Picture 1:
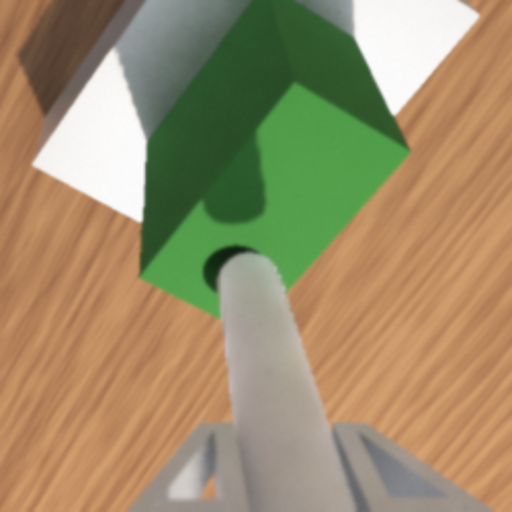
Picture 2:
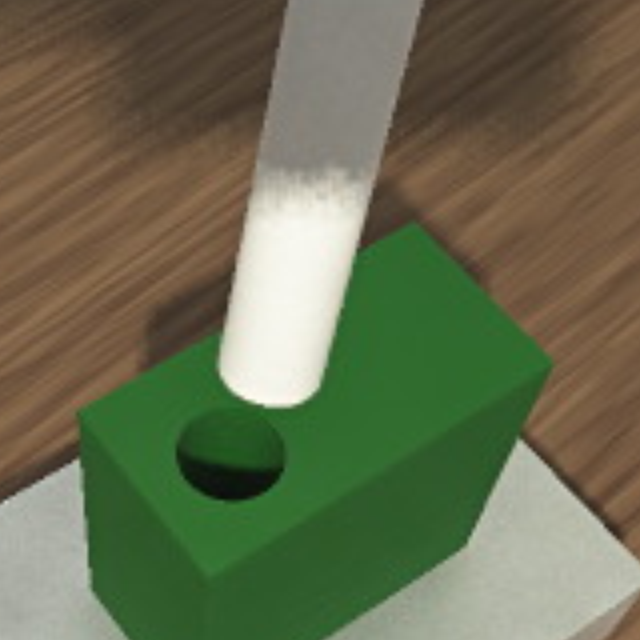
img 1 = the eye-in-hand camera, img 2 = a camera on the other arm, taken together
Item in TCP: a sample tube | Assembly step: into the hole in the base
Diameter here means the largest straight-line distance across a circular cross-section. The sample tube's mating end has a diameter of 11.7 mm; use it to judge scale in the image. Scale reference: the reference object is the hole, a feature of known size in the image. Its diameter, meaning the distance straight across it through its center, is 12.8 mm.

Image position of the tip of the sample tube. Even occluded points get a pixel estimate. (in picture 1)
(249, 282)
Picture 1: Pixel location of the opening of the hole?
(235, 271)
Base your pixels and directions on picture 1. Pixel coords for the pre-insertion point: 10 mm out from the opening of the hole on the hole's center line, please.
(239, 308)
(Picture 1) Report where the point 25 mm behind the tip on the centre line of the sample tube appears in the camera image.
(262, 344)
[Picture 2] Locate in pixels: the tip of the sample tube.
(267, 377)
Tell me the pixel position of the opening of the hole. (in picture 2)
(231, 453)
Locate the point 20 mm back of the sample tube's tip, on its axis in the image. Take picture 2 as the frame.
(305, 214)
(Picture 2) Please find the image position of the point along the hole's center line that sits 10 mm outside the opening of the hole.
(236, 404)
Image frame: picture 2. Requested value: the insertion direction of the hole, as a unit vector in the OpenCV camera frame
[-0.01, 0.45, 0.89]
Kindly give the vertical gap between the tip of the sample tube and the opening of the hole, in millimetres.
9
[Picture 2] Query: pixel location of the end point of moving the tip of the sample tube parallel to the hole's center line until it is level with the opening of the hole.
(261, 423)
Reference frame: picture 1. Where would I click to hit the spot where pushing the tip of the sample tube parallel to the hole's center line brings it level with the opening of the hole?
(245, 249)
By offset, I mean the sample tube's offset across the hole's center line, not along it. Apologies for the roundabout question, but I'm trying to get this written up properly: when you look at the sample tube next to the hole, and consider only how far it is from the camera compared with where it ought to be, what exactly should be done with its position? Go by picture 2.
Move it closer to the camera
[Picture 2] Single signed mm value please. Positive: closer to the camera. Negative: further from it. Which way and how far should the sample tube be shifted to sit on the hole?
5
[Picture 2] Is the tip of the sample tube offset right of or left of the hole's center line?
Right
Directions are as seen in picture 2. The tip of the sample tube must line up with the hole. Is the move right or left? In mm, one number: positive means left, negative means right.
3
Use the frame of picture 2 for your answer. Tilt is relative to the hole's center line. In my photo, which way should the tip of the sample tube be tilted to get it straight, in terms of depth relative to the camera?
Away from the camera
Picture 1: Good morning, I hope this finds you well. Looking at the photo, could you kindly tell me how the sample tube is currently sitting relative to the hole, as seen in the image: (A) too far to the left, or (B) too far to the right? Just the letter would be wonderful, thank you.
B
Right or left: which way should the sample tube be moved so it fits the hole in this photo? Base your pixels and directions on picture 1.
left
